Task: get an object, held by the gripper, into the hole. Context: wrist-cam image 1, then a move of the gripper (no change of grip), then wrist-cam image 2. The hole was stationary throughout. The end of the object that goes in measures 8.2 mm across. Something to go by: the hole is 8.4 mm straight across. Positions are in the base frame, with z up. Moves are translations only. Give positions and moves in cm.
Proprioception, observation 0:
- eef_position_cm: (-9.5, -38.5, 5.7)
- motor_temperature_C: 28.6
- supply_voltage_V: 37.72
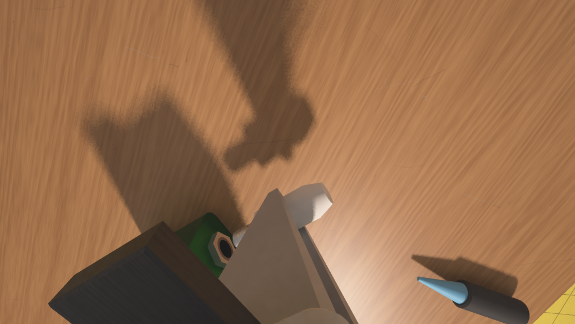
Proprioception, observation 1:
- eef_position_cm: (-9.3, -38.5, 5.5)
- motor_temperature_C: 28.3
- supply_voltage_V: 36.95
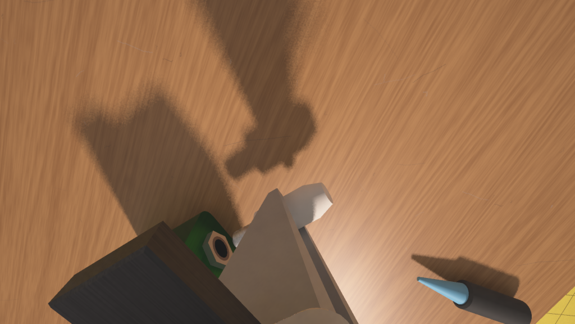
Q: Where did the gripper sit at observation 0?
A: (-9.5, -38.5, 5.7)

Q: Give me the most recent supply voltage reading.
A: 36.95 V
